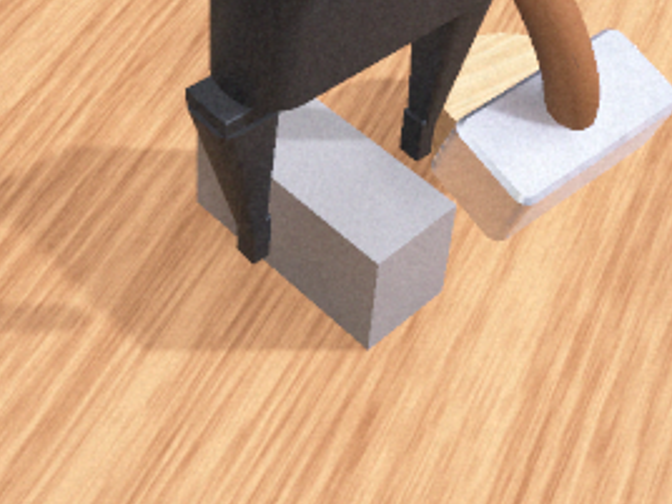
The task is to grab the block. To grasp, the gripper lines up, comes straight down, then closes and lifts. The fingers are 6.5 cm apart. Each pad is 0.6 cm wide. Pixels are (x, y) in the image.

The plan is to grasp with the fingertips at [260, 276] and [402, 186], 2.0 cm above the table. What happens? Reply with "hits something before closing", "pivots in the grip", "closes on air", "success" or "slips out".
success
